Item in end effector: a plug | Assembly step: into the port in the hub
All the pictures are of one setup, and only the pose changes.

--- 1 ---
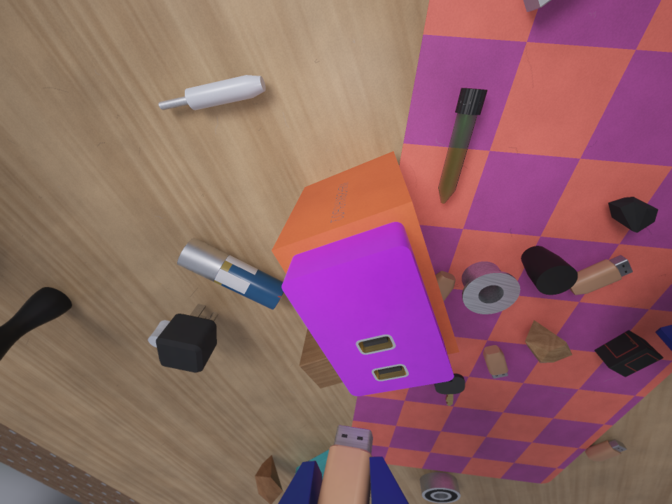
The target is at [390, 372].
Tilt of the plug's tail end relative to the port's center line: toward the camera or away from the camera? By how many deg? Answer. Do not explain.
Away, 2.2°
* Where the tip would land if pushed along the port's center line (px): [356, 370]

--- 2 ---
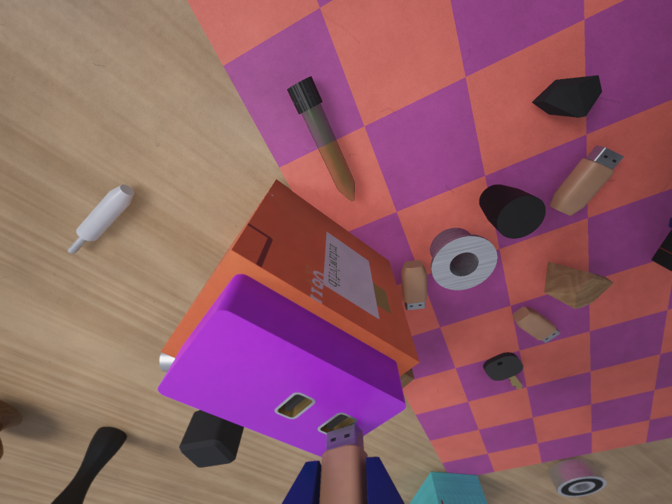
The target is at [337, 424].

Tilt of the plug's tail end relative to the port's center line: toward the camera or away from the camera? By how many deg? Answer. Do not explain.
Away, 0.4°
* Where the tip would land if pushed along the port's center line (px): [344, 428]

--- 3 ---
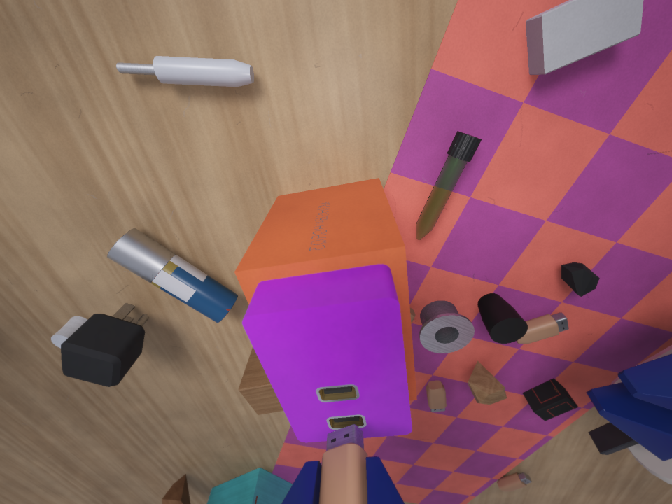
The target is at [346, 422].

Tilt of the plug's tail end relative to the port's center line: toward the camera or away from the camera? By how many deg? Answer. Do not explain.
Toward, 3.9°
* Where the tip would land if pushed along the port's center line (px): [345, 416]

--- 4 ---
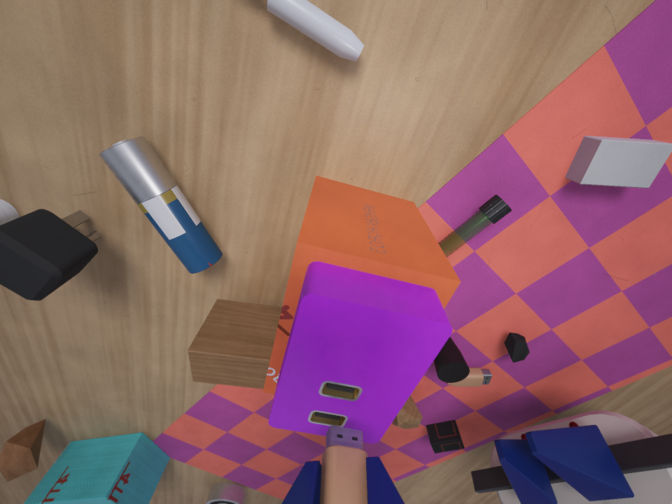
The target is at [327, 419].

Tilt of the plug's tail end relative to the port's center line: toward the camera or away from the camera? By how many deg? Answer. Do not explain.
Away, 0.1°
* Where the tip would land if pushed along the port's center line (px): [344, 413]

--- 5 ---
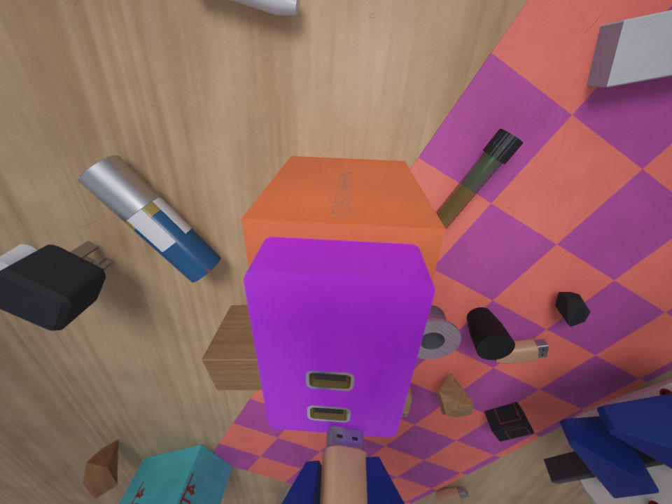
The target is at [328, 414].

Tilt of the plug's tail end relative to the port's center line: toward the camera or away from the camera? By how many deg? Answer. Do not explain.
Toward, 0.7°
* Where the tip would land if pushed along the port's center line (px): [344, 431]

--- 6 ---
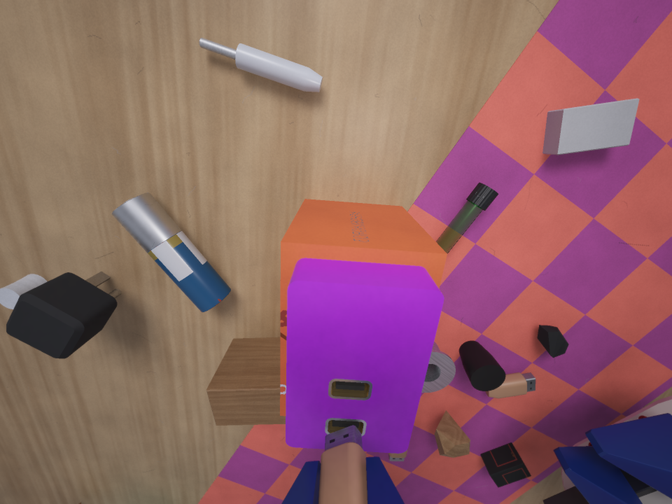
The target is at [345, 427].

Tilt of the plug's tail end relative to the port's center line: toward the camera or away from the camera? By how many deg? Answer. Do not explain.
0.0°
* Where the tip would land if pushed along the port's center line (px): [343, 430]

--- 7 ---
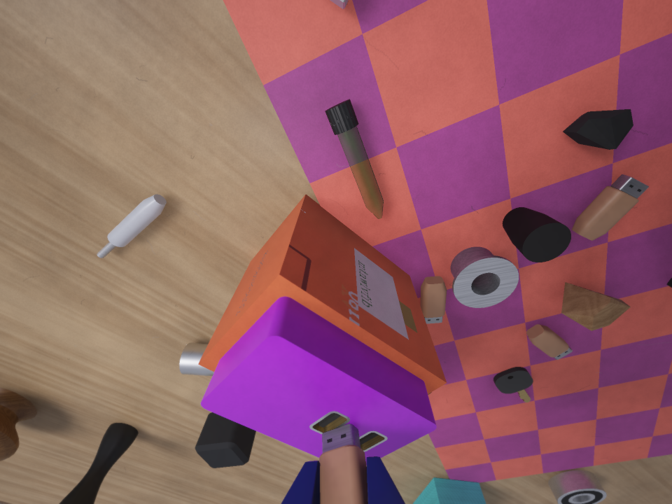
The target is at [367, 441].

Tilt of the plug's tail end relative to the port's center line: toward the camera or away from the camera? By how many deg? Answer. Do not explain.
Away, 4.5°
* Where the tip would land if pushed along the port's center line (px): [340, 429]

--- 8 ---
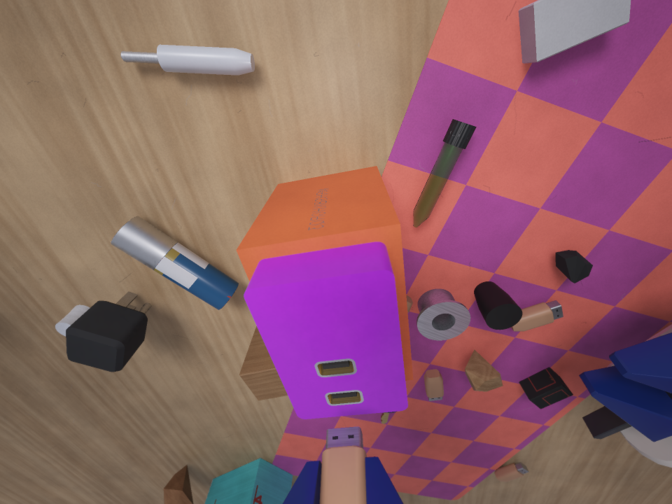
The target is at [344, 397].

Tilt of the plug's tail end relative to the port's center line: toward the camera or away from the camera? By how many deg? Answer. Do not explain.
0.0°
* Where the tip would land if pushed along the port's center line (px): [344, 397]
